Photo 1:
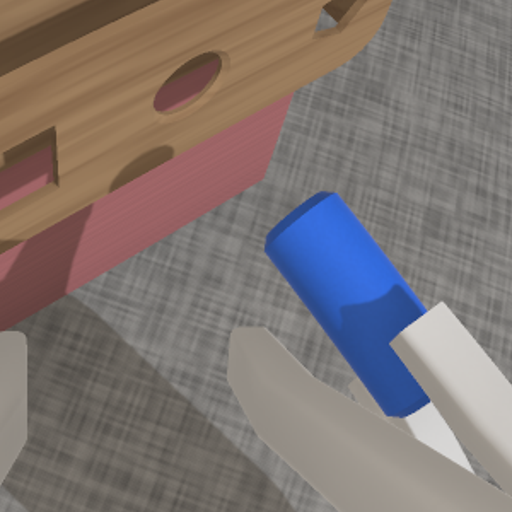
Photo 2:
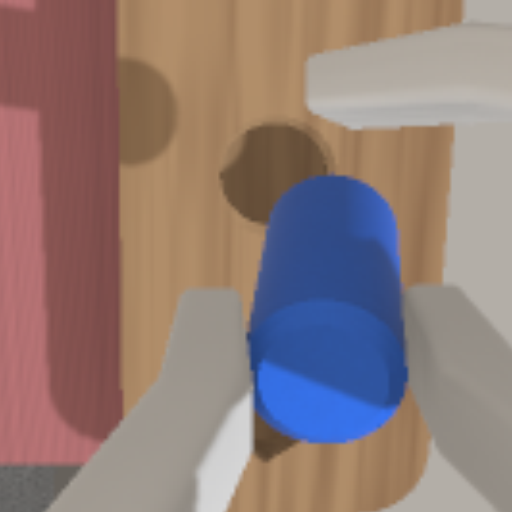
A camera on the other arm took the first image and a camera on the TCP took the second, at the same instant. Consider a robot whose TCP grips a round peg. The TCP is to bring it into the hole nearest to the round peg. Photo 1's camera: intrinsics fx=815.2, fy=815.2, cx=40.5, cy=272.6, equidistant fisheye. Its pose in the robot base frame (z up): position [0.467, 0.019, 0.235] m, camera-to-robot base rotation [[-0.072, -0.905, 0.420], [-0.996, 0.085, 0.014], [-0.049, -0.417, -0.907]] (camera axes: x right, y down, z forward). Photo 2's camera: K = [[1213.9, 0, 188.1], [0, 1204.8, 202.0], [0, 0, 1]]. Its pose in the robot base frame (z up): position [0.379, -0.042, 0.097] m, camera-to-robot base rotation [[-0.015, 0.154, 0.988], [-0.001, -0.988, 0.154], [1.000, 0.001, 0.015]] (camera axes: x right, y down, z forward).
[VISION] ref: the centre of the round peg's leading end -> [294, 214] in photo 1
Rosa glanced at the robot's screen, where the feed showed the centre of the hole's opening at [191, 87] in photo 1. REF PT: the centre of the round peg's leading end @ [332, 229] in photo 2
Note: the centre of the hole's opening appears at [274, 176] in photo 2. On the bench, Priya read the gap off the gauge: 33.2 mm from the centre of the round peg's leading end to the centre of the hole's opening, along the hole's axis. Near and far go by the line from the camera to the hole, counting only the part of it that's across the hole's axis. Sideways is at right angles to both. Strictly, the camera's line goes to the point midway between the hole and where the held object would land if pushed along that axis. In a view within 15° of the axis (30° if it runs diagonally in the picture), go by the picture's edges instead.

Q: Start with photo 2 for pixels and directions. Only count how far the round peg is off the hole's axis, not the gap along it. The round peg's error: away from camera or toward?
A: Toward the camera.
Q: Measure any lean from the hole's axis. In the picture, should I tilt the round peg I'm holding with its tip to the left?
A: Yes
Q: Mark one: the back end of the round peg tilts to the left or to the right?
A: left
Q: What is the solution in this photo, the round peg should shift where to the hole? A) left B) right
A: A
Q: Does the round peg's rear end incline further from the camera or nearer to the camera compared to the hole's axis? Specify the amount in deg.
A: 0 degrees
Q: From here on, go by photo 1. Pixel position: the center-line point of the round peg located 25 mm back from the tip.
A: [384, 332]
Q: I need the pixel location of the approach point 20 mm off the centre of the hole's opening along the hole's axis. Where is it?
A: [257, 163]
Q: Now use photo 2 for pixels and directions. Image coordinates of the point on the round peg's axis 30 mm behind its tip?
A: [325, 343]
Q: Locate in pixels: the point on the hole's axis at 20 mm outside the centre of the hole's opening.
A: [286, 219]
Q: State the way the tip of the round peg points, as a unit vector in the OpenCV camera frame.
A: [0.13, -0.37, 0.92]
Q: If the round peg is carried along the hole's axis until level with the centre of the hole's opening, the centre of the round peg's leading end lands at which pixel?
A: [304, 156]
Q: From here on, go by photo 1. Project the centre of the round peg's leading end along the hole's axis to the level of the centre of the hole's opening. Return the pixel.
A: [179, 80]
